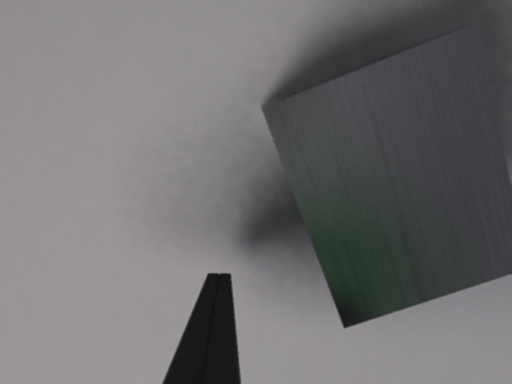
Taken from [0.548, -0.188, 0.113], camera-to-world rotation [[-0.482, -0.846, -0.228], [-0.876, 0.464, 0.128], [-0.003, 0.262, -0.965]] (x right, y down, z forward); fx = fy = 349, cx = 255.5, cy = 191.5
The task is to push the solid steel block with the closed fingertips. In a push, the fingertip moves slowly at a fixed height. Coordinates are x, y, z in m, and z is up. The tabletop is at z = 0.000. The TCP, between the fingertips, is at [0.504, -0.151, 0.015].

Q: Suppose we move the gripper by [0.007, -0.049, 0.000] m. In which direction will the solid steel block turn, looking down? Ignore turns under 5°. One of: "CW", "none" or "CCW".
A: none
